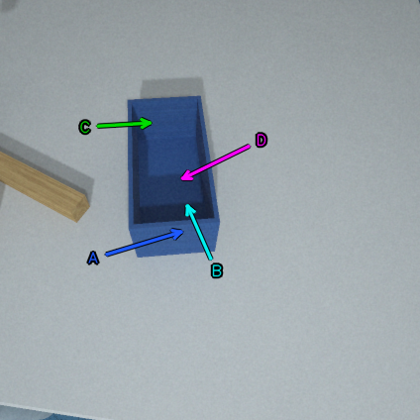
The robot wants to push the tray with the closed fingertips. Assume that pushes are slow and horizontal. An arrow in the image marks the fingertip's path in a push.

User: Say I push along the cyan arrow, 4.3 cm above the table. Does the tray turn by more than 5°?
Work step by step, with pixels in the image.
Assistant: The push goes from (210, 258) to (187, 206).
In the image, it goes mostly up.
The center of mass is at (170, 177). Projected to the push's height, it's at (169, 165).
The push's line passes through the center of mass.
Pushing up, through the center of mass, slides it with almost no turn.
Answer: No
